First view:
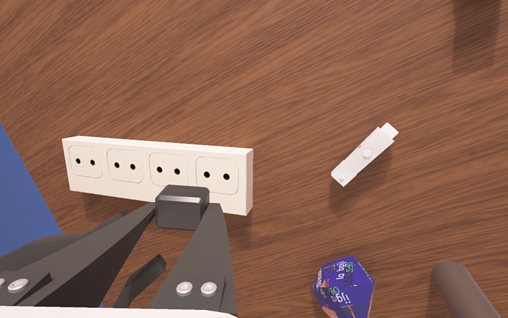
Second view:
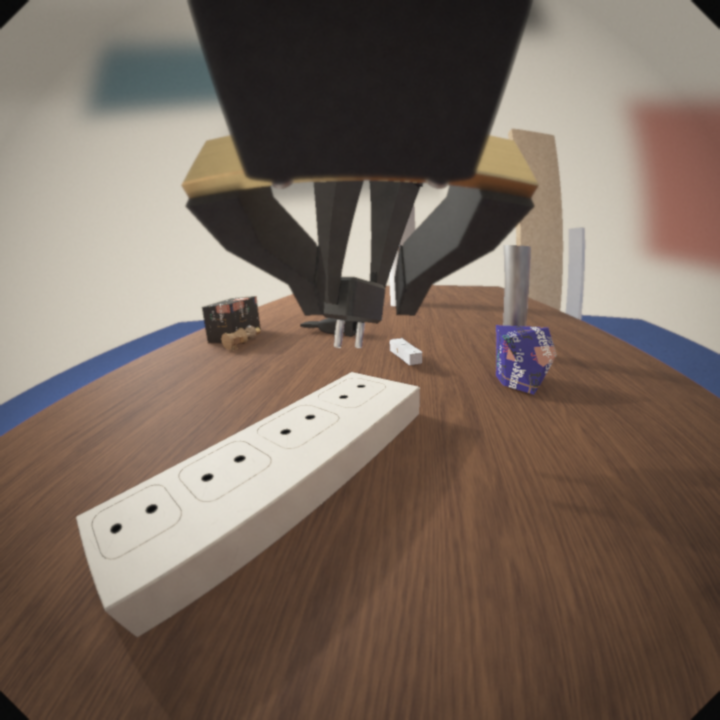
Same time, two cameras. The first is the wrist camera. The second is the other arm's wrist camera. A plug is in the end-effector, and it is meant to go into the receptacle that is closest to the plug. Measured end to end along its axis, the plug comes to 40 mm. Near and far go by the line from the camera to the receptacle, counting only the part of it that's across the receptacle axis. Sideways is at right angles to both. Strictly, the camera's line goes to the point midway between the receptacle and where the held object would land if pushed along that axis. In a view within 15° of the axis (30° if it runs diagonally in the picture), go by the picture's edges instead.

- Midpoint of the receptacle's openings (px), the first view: x=216, y=175
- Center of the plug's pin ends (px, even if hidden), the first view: x=192, y=191
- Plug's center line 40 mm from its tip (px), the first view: x=178, y=214
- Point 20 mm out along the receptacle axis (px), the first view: x=206, y=182
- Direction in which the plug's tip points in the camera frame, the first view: [0.02, -0.27, 0.96]
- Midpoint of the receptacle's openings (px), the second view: x=352, y=391
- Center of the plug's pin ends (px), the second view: x=348, y=347
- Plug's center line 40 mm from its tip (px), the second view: x=356, y=281
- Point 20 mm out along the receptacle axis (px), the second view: x=350, y=362
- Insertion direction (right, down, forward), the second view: [0.05, 0.94, 0.33]
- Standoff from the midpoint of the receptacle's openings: 32.3 mm
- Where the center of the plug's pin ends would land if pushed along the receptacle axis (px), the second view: x=351, y=396
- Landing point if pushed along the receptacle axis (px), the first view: x=210, y=179

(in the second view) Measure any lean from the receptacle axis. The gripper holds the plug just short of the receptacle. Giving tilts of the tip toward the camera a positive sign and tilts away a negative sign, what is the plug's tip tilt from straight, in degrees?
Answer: +11.6°

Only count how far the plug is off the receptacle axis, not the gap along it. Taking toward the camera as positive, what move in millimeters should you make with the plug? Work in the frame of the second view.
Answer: -7.2 mm

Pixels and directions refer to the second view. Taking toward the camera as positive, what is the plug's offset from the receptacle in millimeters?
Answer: 7.2 mm

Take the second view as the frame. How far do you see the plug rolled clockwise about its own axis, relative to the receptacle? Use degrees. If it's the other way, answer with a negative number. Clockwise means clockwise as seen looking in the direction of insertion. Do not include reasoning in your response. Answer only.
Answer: +3.6

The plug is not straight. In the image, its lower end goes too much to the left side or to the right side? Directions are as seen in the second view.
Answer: left

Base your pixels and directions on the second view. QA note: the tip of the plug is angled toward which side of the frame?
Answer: Left

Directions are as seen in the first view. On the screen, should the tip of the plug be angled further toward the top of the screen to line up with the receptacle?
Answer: No

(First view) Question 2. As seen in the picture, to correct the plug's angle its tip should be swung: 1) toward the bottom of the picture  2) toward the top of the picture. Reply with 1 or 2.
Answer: 1
